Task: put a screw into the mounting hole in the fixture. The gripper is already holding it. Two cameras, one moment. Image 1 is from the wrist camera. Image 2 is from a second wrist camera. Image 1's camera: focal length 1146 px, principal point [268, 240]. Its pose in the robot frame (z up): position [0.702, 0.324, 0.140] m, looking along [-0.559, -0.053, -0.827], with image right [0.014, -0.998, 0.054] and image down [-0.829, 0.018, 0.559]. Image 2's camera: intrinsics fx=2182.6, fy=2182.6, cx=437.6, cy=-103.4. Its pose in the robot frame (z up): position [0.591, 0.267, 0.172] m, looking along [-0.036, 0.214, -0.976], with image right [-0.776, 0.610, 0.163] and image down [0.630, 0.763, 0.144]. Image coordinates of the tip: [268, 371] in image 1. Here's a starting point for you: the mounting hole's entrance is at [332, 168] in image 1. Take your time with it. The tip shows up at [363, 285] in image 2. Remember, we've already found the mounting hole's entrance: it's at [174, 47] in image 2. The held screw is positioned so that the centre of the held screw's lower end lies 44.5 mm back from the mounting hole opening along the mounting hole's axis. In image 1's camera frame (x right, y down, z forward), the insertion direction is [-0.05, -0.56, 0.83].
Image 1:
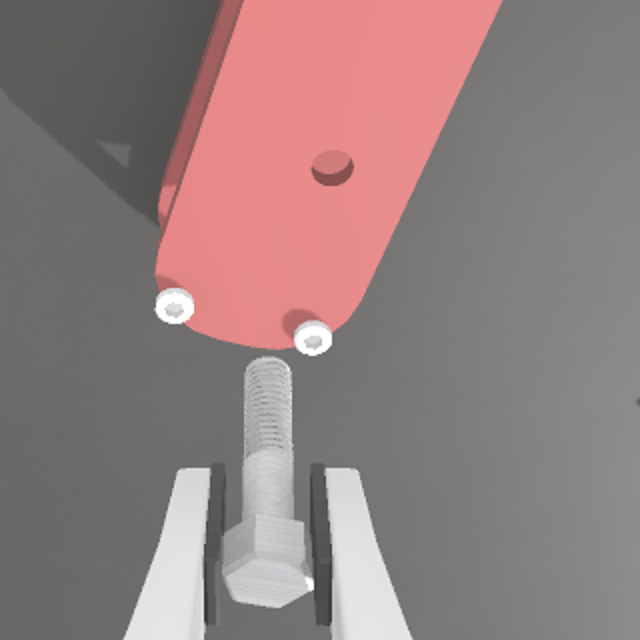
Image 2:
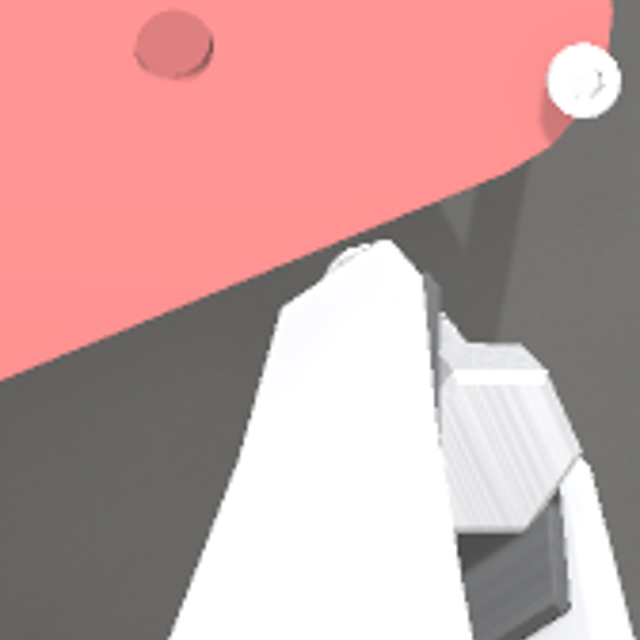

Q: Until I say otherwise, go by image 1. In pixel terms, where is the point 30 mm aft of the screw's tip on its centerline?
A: [268, 572]

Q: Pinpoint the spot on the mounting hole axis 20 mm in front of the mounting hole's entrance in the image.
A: [346, 238]

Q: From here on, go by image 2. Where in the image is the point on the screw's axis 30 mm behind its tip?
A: [486, 446]

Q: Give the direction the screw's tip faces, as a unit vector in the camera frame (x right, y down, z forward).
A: [-0.26, -0.13, 0.96]

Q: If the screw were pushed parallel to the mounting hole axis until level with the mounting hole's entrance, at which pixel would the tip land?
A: [298, 126]

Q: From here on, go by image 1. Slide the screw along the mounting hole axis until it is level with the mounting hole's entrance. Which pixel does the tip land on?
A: [253, 190]

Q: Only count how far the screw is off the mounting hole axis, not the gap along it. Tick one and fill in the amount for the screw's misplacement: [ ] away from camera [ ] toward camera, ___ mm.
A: Away from camera, 2.0 mm

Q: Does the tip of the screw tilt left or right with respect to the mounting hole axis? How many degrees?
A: right, 4°

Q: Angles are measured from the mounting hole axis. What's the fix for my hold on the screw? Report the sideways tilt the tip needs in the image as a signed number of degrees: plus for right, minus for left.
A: -4°

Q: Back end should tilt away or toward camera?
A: toward

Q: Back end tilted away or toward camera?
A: away

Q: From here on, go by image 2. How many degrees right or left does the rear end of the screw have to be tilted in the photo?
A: 6° left.
